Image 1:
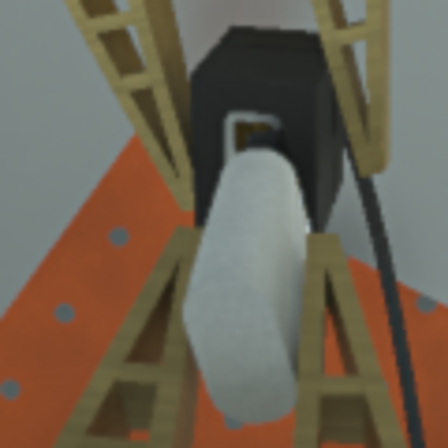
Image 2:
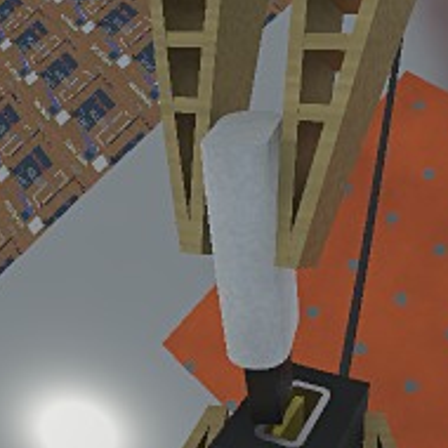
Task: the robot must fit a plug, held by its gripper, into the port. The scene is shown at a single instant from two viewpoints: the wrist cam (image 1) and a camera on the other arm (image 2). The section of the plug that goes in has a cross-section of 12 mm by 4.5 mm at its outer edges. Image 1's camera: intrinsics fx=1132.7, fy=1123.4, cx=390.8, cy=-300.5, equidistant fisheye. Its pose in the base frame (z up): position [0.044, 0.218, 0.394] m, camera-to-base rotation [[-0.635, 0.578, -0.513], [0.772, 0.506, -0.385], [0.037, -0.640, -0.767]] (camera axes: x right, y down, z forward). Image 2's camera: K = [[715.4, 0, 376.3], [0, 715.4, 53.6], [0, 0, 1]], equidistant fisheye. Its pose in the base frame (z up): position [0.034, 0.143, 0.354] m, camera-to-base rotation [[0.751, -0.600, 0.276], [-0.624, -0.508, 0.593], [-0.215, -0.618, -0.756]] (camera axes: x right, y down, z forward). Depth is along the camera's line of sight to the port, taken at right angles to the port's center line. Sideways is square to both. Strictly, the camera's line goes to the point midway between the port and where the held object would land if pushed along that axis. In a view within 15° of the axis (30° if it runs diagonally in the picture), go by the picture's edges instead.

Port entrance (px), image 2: [294, 412]
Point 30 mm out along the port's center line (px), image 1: [191, 274]
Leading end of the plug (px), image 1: [276, 170]
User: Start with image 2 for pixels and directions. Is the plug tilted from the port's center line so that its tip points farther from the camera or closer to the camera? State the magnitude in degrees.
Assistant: Closer, 2°
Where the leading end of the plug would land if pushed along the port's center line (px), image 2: [273, 407]
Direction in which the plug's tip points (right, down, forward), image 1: [-0.02, -0.01, 1.00]
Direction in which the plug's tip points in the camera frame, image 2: [0.04, 0.98, 0.20]
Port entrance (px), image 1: [253, 165]
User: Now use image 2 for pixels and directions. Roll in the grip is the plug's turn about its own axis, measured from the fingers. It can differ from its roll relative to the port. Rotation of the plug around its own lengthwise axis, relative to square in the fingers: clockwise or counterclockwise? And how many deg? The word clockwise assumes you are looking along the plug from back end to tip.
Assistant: Counterclockwise, 14°
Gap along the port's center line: 1.3 mm
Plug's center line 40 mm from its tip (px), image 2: [245, 155]
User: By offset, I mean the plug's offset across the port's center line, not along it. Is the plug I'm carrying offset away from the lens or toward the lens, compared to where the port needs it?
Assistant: It's offset away from the lens.
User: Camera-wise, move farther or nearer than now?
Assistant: Nearer
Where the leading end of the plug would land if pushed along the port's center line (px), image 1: [278, 166]
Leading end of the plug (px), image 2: [273, 400]
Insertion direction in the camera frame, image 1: [0.11, -0.01, 0.99]
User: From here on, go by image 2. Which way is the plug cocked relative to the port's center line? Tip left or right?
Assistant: Right
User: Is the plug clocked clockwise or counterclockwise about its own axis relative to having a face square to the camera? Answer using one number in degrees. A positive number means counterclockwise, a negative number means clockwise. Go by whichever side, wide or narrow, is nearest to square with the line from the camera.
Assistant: -14
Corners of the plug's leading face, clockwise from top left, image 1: [247, 132], [282, 126], [304, 207], [270, 213]
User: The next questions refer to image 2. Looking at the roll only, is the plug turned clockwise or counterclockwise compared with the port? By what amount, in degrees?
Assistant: Counterclockwise, 14°
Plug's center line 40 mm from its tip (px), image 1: [244, 334]
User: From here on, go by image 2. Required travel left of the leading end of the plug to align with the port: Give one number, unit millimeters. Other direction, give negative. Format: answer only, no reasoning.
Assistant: -3.1
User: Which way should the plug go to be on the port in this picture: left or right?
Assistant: right
